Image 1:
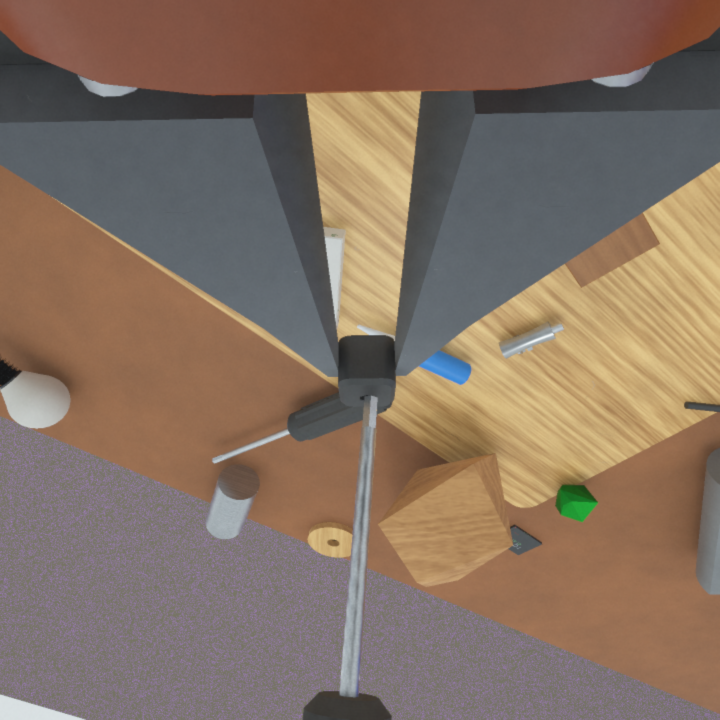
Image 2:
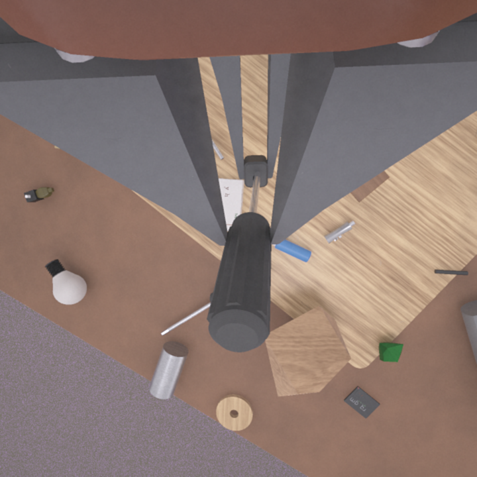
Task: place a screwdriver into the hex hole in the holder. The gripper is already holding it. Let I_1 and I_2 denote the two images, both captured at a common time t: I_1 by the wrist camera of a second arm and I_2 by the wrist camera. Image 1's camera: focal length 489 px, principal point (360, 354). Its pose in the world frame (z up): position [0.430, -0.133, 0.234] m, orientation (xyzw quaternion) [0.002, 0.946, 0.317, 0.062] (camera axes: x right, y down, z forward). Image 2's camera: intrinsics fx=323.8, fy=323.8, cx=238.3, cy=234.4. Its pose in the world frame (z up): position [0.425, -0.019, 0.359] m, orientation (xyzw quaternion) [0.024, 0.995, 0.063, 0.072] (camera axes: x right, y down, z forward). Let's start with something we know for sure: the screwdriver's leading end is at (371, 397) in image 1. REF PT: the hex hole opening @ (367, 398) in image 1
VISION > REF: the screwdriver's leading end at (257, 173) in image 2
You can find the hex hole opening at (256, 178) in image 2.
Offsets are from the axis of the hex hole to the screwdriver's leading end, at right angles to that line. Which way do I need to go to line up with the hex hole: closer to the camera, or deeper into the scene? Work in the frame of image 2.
Deeper into the scene.

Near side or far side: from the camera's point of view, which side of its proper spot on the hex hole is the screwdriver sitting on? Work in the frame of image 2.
Near side

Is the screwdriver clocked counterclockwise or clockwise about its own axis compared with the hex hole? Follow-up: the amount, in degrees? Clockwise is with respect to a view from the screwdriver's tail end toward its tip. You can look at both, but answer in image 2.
Can't tell exactly from this view: probably between 14.0 deg clockwise and 27.0 deg counterclockwise. A closer look or another angle would help.

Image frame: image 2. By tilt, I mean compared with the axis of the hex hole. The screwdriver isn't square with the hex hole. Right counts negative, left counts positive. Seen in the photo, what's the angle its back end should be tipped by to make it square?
-4.8°

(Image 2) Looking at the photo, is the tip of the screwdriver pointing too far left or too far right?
It's pointing too far right.

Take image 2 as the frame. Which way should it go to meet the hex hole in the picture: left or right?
Left
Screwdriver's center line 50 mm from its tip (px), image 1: (357, 578)
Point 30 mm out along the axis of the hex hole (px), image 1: (368, 497)
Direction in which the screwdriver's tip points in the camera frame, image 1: [0.08, -0.88, 0.48]
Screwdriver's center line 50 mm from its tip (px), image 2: (253, 205)
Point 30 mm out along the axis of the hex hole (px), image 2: (257, 195)
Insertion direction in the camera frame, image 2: [0.01, -0.53, 0.85]
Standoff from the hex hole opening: 1.2 mm
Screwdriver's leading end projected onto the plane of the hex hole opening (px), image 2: (257, 173)
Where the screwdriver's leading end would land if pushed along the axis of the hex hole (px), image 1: (371, 394)

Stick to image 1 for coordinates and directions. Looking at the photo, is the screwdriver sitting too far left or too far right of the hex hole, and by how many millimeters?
Too far right, 1.2 mm

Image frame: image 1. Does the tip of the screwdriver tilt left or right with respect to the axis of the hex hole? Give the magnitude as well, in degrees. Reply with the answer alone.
Right, 4.8 deg

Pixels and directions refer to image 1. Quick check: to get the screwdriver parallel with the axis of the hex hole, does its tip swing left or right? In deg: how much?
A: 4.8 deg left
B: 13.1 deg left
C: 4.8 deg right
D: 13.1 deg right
A
